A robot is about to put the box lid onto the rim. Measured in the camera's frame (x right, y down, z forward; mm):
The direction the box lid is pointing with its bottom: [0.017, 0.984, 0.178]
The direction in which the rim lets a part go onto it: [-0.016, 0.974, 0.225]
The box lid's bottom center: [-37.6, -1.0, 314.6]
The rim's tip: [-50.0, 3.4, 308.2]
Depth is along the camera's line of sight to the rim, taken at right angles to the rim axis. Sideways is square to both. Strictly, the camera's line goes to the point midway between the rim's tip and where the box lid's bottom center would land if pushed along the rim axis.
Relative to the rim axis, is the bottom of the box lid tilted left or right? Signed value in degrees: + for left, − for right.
-2
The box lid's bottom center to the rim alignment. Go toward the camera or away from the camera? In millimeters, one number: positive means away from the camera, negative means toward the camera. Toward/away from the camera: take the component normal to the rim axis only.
-5.5
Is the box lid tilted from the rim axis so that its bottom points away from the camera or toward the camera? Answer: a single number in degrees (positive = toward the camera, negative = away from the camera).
3
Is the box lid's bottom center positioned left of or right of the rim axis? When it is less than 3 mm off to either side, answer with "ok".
Right
